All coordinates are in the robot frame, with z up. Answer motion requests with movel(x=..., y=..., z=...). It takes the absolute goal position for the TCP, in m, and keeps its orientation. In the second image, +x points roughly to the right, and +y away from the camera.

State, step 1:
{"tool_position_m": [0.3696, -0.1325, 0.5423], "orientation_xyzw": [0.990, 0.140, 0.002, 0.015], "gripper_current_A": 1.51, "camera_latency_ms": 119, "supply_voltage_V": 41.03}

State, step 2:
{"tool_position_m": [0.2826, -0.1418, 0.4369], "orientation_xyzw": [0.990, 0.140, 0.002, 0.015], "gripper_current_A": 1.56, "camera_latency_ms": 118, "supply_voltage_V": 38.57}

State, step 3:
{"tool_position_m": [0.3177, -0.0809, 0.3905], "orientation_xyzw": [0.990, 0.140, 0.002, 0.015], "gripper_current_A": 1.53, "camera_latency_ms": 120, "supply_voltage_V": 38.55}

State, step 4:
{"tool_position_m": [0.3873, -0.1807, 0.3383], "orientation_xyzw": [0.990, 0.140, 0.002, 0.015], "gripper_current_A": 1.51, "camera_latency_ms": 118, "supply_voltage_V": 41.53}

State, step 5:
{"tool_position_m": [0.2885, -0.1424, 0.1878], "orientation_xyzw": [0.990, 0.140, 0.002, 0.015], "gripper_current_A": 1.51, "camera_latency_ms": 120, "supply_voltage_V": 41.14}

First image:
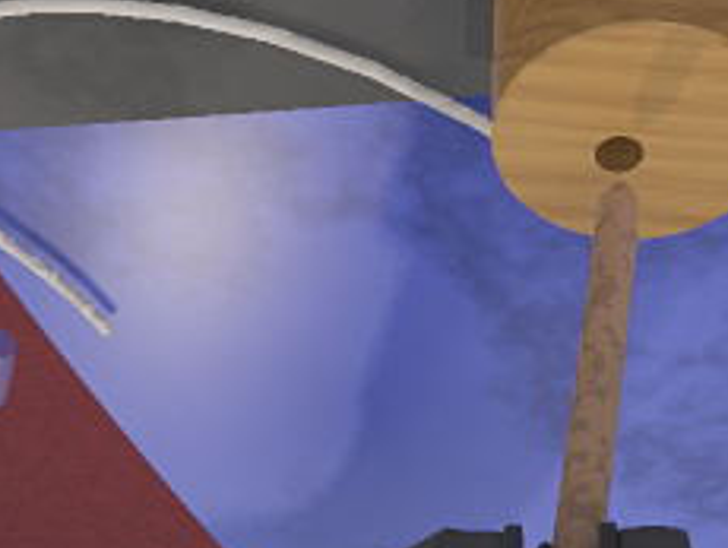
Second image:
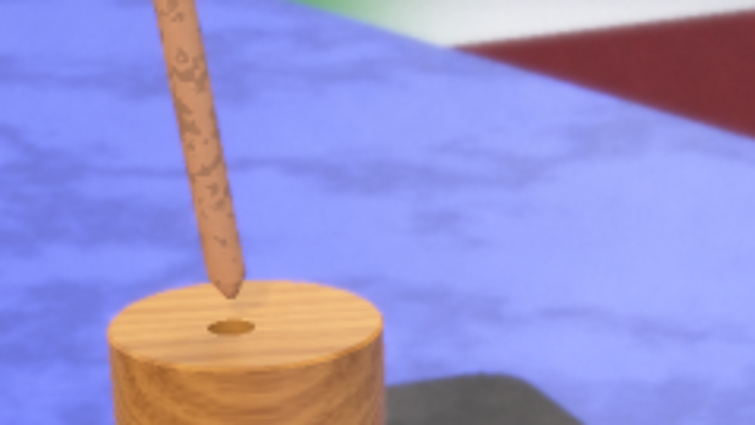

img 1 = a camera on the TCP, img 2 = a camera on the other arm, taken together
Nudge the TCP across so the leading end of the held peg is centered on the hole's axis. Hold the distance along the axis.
movel(x=0.2883, y=-0.1416, z=0.1878)

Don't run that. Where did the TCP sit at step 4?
[0.3873, -0.1807, 0.3383]

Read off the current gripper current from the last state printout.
1.51 A

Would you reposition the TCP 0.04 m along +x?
movel(x=0.3285, y=-0.1424, z=0.1878)
